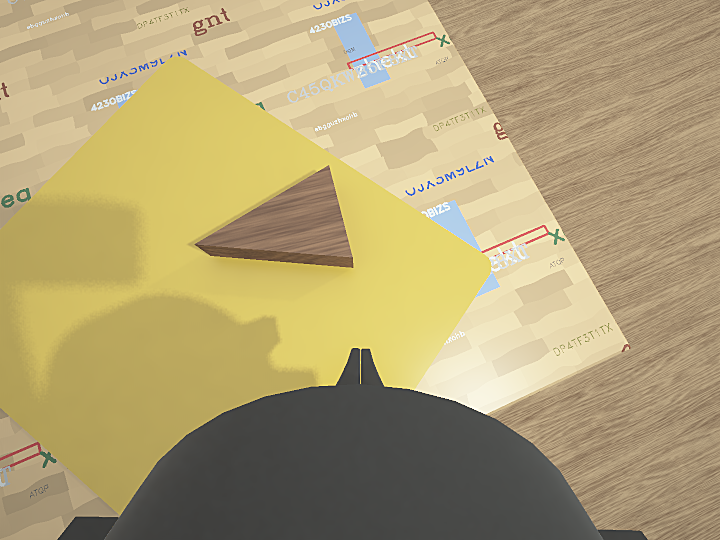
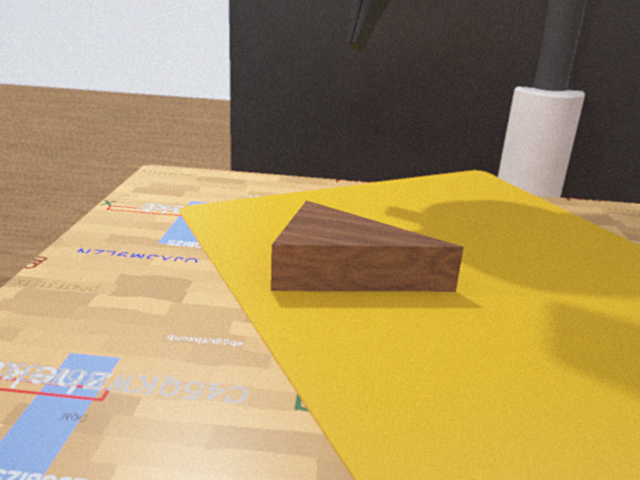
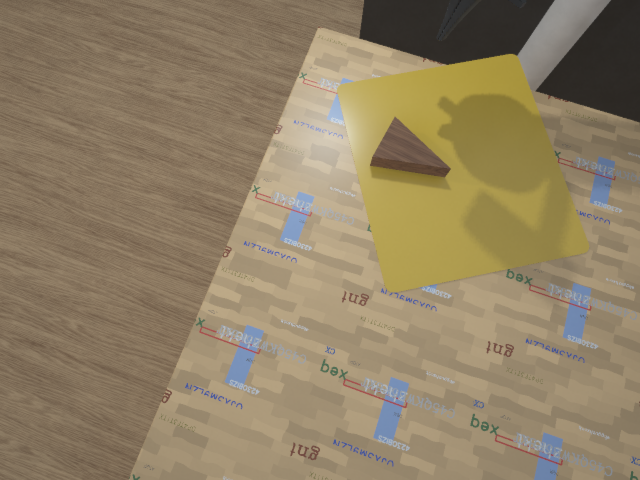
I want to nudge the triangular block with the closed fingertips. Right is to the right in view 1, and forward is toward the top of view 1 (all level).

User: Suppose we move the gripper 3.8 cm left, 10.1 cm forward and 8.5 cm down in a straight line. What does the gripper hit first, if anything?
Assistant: The triangular block
